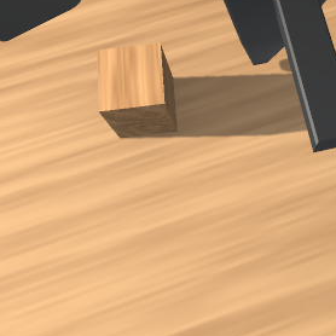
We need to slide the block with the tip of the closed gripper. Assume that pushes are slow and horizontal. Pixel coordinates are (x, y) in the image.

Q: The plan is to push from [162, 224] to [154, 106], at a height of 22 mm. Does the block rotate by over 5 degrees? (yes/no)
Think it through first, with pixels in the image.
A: In the image, it goes mostly up.
The center of mass is at [139, 92]. Projected to the push's height, it's at [135, 86].
The push's line passes right of the center of mass.
Pushing up, right of the center of mass, turns it counterclockwise.
Answer: yes
